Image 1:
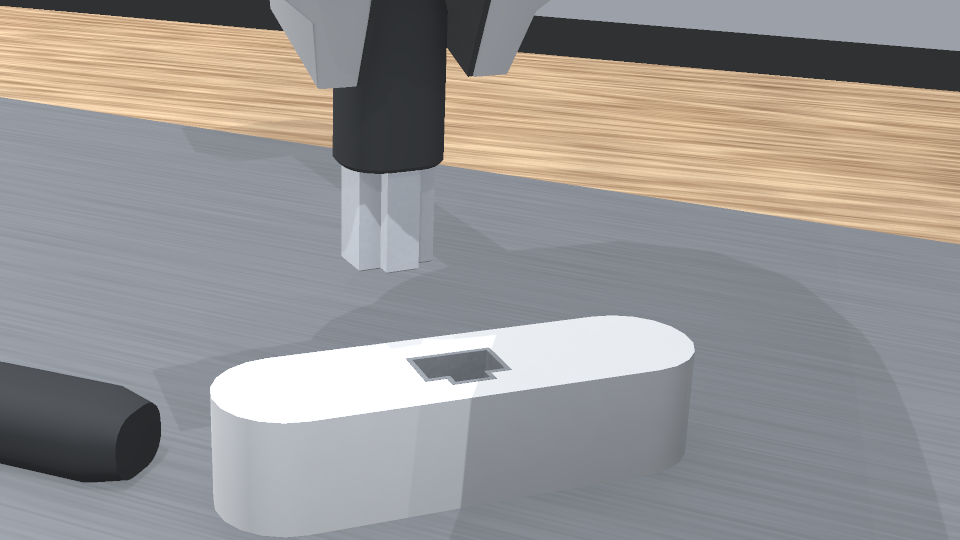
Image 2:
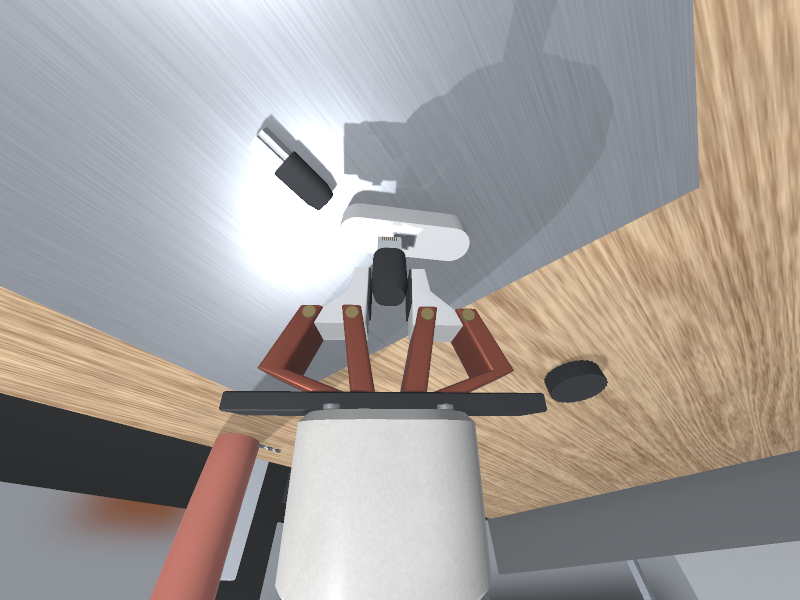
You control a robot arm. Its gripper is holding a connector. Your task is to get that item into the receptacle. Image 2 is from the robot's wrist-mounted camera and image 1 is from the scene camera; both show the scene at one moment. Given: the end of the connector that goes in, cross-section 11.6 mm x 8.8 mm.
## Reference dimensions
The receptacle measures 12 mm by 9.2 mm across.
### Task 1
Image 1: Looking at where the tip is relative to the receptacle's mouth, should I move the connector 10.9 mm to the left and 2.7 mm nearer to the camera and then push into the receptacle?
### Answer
No. That move goes the wrong way. Turn the connector 5 degrees clockwise, as seen from its back end. Move the connector 10.9 mm to the right and 2.7 mm nearer to the camera. Then guide it straight in.

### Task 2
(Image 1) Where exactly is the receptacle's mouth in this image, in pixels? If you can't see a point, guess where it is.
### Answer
[458, 364]

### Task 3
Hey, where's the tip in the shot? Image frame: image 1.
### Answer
[386, 259]

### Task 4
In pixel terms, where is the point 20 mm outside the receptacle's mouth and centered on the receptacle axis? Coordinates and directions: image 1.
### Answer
[462, 236]

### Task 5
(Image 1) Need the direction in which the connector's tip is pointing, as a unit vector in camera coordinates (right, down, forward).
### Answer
[-0.04, 0.94, 0.35]

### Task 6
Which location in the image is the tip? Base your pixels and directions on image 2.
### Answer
[389, 242]

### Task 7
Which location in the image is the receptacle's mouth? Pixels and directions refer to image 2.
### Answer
[404, 239]

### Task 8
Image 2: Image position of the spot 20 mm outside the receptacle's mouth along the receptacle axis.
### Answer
[405, 259]

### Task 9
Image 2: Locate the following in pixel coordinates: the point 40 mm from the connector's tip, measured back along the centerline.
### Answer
[389, 293]

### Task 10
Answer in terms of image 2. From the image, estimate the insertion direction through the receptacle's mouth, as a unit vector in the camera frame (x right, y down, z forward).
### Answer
[-0.03, -0.67, 0.74]

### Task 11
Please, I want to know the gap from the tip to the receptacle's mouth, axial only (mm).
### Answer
15.2 mm

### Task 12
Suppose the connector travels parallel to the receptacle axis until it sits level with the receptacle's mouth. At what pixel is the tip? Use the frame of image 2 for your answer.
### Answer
[389, 227]

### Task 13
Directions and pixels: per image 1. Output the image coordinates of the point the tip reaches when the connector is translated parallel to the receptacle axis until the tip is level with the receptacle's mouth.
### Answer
[385, 355]

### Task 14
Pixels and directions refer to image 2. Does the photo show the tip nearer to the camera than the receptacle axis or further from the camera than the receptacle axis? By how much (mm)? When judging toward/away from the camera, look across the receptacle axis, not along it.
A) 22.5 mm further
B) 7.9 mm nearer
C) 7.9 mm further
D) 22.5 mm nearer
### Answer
B
